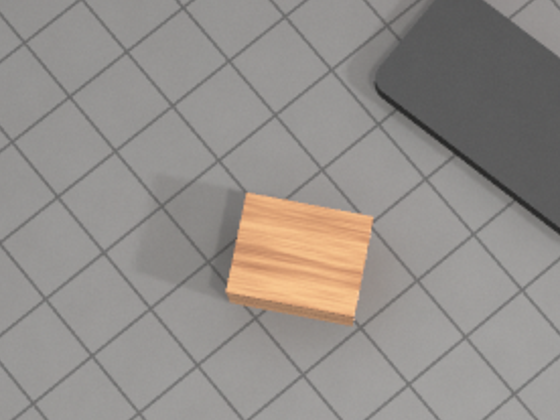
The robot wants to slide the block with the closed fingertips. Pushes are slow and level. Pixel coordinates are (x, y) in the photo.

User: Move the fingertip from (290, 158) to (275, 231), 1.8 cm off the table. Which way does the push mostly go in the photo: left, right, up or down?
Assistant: down

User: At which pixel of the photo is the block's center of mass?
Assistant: (300, 260)

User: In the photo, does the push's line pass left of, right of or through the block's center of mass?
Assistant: Left of it

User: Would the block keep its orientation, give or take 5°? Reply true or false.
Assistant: false
